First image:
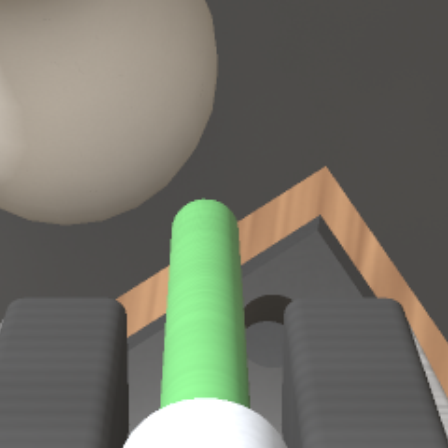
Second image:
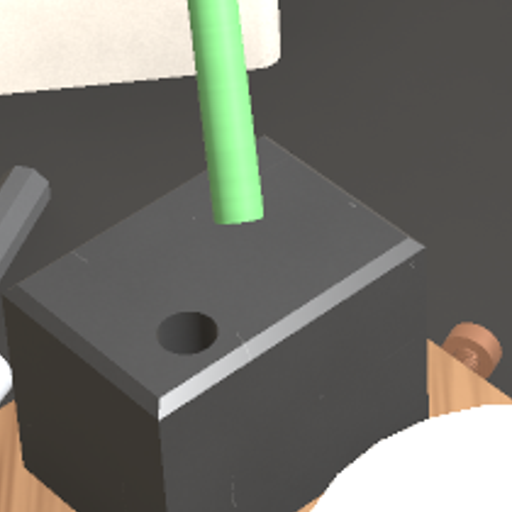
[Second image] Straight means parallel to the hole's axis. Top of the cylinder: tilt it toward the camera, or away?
Toward

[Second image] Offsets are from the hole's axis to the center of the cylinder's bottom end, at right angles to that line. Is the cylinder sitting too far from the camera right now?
No

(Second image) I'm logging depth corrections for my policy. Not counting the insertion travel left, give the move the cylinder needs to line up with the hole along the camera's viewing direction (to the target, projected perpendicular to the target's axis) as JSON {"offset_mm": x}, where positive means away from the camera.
{"offset_mm": 5.4}

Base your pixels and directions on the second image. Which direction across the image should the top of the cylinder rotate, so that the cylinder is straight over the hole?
Right

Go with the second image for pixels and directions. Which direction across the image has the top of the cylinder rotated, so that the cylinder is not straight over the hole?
Left

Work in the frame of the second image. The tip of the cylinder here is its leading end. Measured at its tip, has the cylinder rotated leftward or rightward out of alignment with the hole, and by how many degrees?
Rightward, 3°

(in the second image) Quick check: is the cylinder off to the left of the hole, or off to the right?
It's off to the right.

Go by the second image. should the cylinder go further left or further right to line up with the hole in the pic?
further left

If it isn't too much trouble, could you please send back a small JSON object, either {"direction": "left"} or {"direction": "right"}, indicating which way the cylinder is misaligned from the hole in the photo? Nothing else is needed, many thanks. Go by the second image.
{"direction": "right"}
